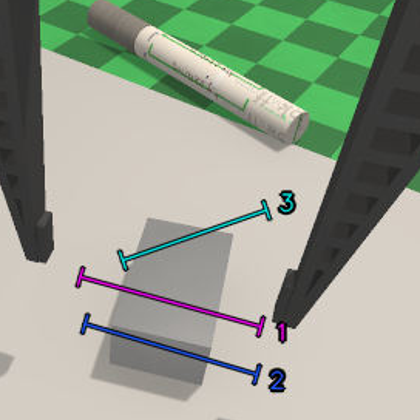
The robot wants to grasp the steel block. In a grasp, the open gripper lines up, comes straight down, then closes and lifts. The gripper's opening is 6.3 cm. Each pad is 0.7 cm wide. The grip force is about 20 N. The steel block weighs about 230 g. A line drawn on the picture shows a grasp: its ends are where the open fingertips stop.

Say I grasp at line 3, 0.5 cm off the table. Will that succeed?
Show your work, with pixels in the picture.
Open fingertips: (122, 260) and (266, 210)
Way in: clear.
The fingers overlap it by 1.5 cm from their tips.
They only catch its edge, so the first finger pushes it aside.
Answer: No.
